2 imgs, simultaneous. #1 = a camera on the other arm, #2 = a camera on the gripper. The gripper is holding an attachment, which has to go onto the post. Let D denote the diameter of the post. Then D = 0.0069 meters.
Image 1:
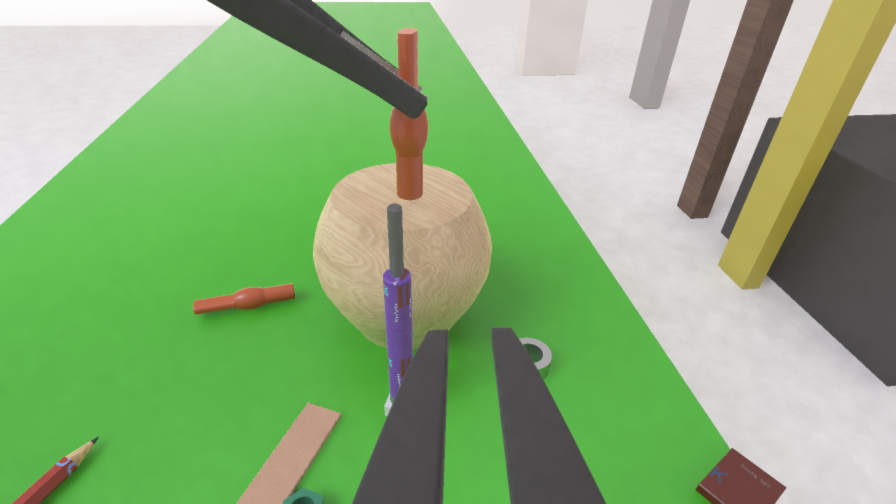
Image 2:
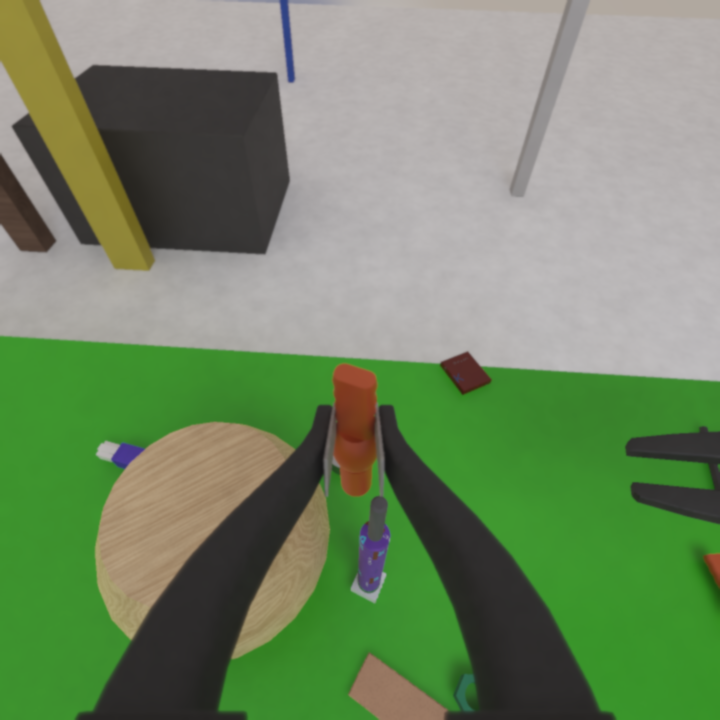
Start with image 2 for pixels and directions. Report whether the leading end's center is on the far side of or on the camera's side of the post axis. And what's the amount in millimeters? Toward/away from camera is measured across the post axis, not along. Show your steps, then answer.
Image 2: leading end at (356, 482), post at (379, 503)
Image 1: leading end at (409, 194), post at (394, 205)
Let g be the gap along the axis, d the offset away from image 2's camera, and s the offset to the right in image 2
s ≈ -9.6 mm
In image 2 it looks 6.5 mm out along the axis: 0.35 g + 0.93 d + 0.07 s = 6.5
In image 1 it looks 5.0 mm out along the axis: 0.87 g + 0.01 d - 0.5 s = 5.0
Solving: g = 0.1 mm, d = 7.7 mm
Final answer: far side, 7.7 mm
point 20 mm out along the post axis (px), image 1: (392, 164)
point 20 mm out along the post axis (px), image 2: (382, 482)
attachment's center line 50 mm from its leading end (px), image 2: (355, 415)
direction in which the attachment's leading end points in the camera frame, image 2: [0.00, 0.63, 0.78]
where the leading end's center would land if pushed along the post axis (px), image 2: (356, 482)
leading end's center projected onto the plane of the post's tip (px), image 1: (409, 194)
